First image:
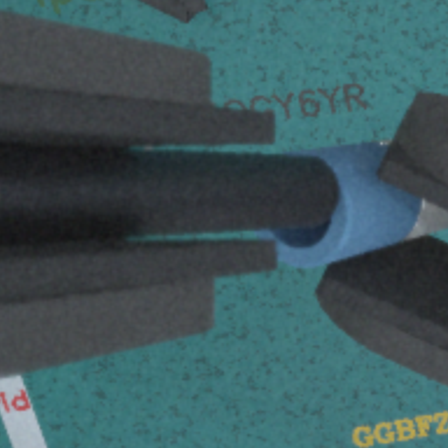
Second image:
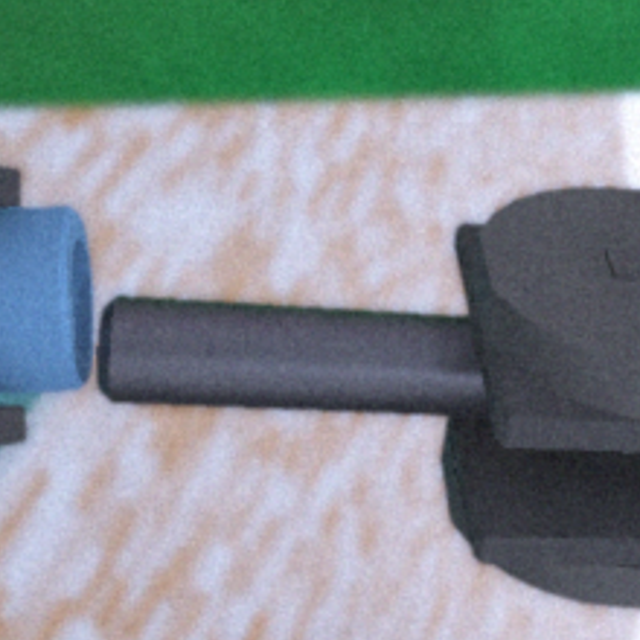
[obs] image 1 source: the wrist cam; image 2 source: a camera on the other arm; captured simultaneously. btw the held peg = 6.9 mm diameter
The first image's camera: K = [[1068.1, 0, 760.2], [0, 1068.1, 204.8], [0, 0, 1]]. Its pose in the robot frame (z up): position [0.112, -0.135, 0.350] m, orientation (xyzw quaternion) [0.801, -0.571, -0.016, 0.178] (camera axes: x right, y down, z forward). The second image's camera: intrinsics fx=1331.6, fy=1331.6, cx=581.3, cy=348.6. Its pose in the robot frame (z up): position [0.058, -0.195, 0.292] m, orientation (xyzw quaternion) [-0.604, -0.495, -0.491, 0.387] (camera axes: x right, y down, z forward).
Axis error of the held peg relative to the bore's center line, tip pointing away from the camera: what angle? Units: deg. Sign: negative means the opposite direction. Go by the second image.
-3

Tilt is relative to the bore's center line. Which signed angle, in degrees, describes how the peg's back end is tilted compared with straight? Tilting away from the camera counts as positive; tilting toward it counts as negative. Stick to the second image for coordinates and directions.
+3°

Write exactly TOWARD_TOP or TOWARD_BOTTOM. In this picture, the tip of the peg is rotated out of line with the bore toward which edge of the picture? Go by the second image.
TOWARD_TOP

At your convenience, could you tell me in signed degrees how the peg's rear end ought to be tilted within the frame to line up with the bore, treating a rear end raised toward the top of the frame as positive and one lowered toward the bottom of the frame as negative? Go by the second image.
+5°

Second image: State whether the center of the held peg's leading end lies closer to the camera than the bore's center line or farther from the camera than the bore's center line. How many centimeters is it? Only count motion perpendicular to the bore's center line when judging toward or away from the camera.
Closer, 0.12 cm

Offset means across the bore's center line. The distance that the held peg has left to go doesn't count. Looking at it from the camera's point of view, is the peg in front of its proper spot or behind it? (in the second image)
front
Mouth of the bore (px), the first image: [297, 210]
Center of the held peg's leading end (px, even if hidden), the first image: [313, 191]
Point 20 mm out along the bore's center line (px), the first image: [138, 242]
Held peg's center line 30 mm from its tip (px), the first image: [43, 193]
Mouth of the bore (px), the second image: [81, 298]
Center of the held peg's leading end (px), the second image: [100, 348]
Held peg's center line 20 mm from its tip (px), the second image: [419, 364]
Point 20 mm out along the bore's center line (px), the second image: [401, 289]
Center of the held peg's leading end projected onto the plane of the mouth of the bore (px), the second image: [81, 349]
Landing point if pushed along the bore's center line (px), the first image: [320, 190]
